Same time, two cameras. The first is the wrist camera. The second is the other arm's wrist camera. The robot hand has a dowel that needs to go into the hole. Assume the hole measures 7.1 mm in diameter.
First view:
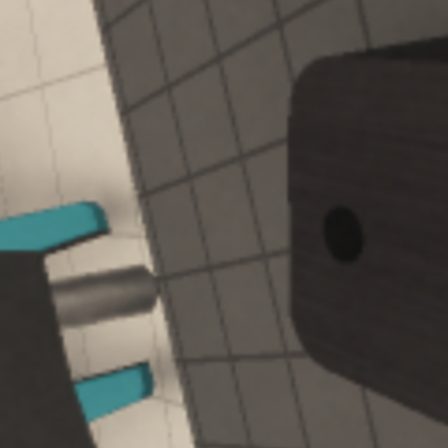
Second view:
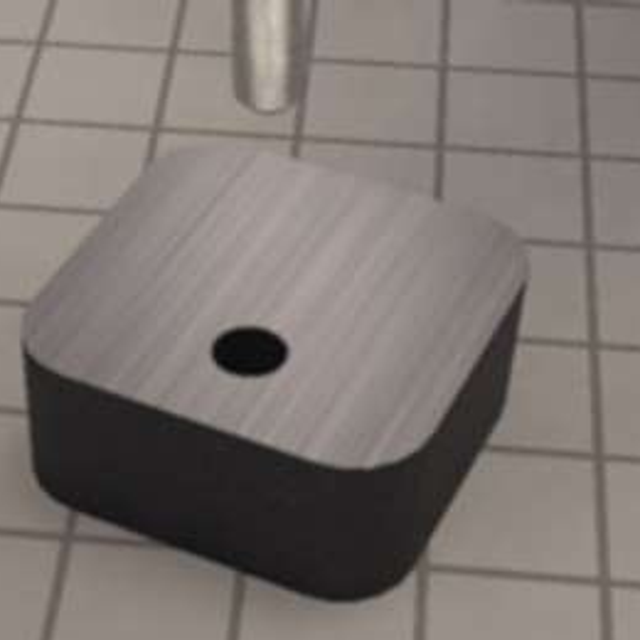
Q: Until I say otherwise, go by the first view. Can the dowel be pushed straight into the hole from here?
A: No. Swing the dowel's tail end 2° toward the bottom of the picture, pivoting on its tip. Shift the dowel 0.9 mm toward the top of the picture. Then guide it straight in.
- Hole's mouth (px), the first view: (342,235)
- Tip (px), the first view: (151,287)
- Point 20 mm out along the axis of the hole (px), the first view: (200,268)
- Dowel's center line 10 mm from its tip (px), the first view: (72,302)
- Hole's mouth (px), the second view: (249,351)
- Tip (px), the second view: (269,101)
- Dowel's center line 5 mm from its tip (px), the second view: (268,45)
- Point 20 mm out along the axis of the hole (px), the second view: (255,166)
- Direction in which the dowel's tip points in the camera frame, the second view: [0.05, 0.67, 0.74]
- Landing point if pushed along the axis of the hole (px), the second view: (259,355)
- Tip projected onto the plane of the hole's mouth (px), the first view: (342,242)
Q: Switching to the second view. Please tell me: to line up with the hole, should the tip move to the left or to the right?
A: Left
